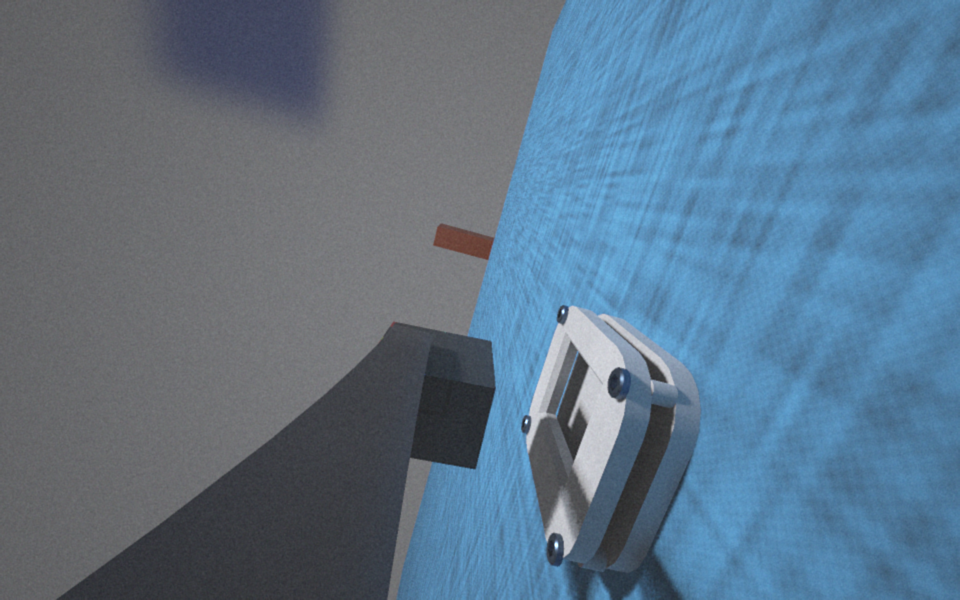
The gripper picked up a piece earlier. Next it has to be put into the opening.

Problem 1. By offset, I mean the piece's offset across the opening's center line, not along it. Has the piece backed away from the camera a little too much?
Yes

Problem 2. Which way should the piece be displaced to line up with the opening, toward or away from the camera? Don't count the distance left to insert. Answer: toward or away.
toward

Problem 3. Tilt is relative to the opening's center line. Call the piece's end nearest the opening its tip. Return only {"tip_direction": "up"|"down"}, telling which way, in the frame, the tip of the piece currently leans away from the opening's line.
{"tip_direction": "up"}

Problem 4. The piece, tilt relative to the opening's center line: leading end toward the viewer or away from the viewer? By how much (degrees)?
1° toward

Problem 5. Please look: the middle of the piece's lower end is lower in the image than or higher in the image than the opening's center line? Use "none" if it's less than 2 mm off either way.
Lower

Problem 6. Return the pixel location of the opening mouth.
(564, 401)

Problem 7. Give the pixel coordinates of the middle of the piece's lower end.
(484, 398)

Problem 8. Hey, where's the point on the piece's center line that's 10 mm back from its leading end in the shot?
(452, 392)

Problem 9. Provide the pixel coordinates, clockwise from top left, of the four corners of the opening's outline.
(565, 338), (597, 387), (562, 481), (540, 411)

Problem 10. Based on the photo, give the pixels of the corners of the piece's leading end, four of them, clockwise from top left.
(491, 340), (495, 388), (475, 469), (476, 405)

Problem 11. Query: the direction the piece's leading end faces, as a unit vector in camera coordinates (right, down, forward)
[0.98, 0.20, 0.06]

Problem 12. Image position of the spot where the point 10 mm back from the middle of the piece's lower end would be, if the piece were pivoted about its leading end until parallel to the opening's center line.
(452, 390)

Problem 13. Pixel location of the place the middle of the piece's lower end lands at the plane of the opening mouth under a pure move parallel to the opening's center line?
(558, 416)
